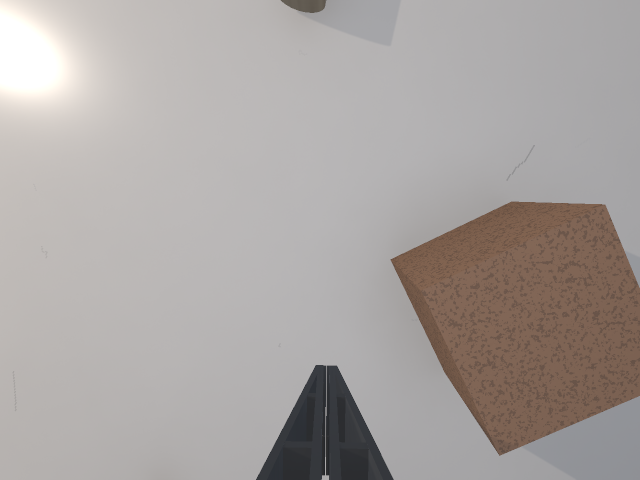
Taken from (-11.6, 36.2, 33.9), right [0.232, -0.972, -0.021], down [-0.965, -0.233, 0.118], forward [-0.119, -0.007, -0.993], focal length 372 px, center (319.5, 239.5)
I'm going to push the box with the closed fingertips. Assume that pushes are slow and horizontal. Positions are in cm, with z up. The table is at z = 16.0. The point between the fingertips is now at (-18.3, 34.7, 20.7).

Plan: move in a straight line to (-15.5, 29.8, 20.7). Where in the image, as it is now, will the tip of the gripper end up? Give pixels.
(473, 340)

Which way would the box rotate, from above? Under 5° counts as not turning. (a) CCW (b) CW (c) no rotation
c
